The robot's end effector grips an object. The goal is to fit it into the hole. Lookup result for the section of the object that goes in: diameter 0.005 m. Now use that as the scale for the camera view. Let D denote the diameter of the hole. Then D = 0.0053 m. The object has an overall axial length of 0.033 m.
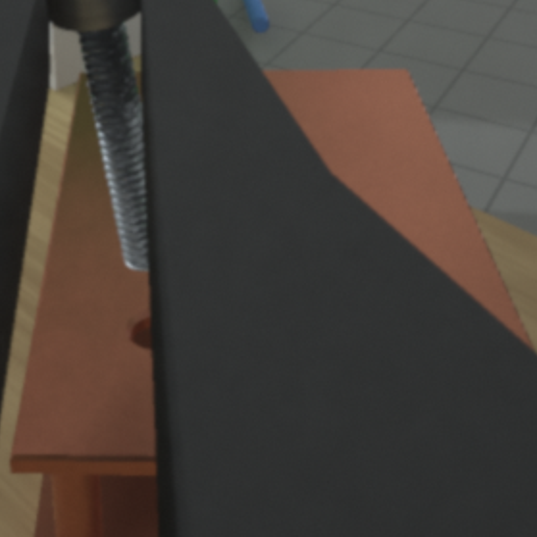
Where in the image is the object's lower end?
(147, 257)
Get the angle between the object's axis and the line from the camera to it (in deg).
53 degrees
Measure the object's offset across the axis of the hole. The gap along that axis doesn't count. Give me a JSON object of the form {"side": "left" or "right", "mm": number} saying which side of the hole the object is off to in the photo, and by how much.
{"side": "left", "mm": 0.6}
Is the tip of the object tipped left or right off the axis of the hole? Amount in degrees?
right, 8 degrees
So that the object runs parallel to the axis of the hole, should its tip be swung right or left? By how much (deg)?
left, 8 degrees
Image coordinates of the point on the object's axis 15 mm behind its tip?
(122, 135)
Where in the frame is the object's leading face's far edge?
(146, 243)
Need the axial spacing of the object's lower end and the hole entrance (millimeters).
10.5 mm
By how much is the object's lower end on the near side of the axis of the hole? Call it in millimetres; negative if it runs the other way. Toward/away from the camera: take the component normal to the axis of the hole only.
+1.4
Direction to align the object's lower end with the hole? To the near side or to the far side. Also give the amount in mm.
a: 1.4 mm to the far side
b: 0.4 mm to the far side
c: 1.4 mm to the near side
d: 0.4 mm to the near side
a
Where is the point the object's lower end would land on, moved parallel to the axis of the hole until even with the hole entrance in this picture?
(149, 338)
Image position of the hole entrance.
(155, 329)
